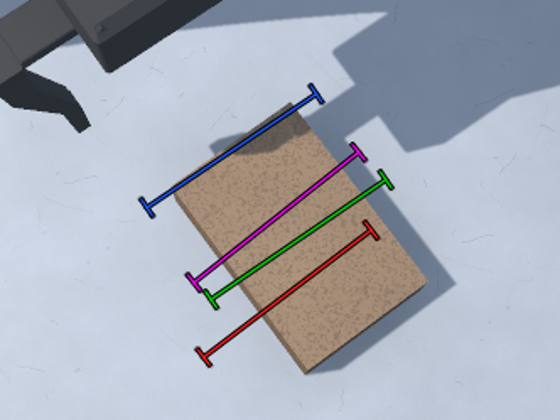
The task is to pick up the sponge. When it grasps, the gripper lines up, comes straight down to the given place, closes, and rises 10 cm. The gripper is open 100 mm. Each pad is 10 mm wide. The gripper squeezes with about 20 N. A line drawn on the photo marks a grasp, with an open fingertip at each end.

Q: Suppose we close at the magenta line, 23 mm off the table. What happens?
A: It's held firmly, and lifts cleanly.
